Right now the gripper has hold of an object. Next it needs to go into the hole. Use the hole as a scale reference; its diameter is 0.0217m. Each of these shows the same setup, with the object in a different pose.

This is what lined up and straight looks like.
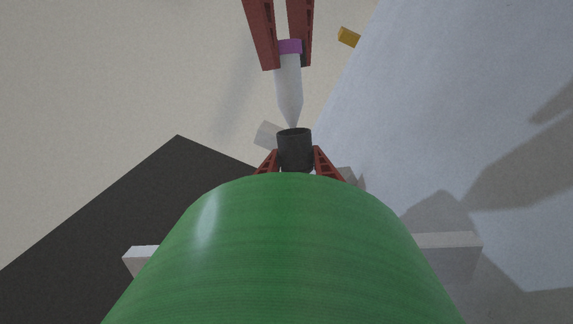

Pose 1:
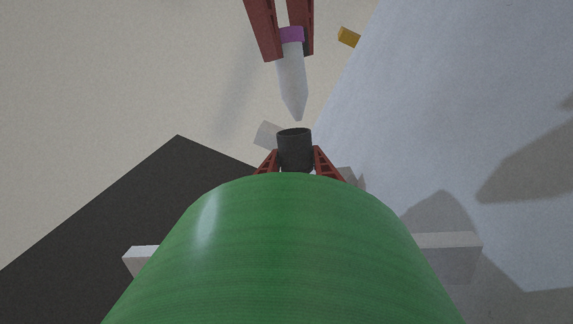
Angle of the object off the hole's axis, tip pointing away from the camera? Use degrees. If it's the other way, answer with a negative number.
0.3

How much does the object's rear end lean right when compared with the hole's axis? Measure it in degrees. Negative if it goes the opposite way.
-3.3
